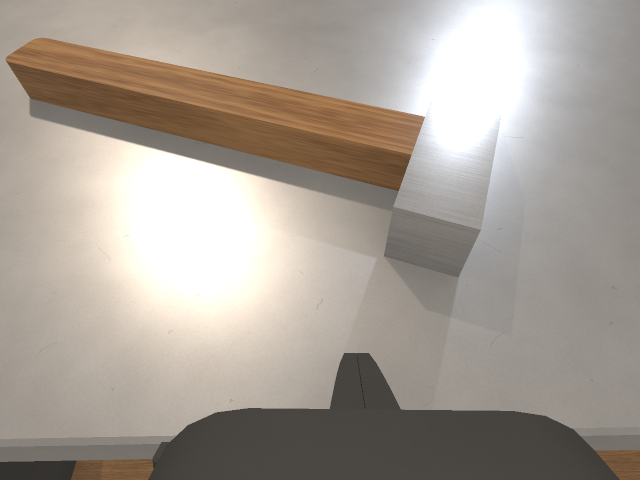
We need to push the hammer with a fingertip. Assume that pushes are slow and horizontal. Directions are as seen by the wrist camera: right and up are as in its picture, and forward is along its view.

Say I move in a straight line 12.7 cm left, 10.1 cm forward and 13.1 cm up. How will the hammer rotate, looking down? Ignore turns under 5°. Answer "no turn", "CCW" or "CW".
CW
